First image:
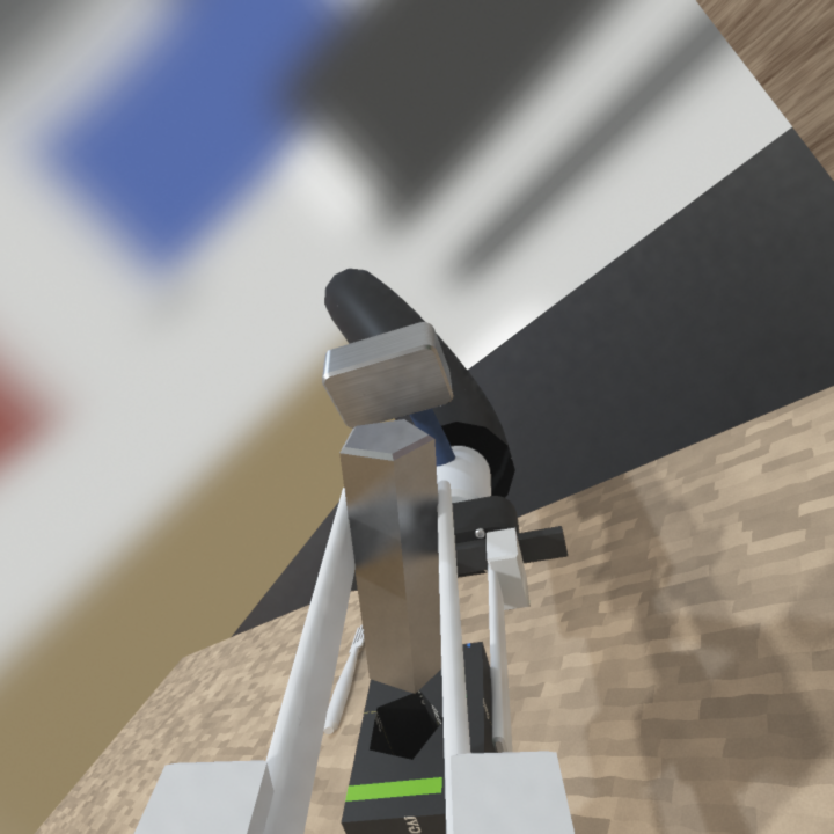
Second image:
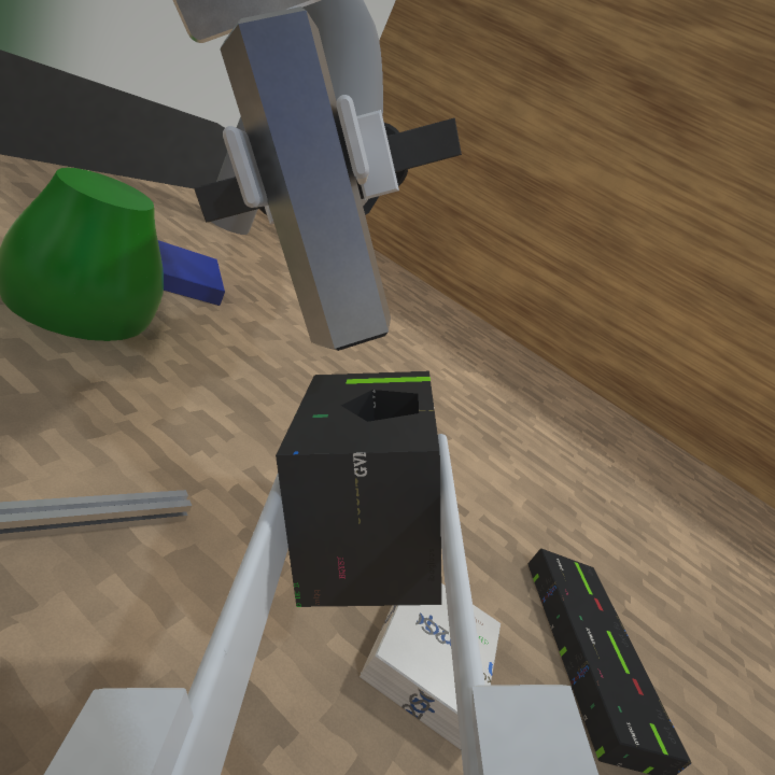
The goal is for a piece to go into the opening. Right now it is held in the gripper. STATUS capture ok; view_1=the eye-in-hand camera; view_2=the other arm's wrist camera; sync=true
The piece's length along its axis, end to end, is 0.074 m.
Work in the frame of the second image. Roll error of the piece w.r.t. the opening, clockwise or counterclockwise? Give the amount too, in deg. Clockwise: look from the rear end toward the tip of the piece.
1° clockwise
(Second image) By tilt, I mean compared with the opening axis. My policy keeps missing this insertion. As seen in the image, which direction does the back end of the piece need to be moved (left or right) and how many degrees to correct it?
Right, 11 degrees
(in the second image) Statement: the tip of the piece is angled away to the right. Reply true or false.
true
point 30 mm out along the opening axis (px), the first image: (376, 650)
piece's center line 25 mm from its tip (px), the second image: (329, 245)
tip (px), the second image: (355, 336)
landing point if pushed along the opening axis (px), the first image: (425, 714)
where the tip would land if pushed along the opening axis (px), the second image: (360, 408)
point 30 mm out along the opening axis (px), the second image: (378, 302)
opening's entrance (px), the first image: (404, 724)
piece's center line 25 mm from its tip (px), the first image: (400, 595)
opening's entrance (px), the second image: (383, 404)
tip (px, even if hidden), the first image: (407, 663)
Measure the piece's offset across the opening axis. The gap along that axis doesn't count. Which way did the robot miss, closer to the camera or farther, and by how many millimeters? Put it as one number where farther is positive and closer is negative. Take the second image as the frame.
-2.0 mm
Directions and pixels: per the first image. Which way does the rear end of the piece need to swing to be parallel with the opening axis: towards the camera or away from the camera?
away
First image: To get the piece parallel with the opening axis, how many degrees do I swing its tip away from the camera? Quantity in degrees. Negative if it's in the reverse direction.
-4
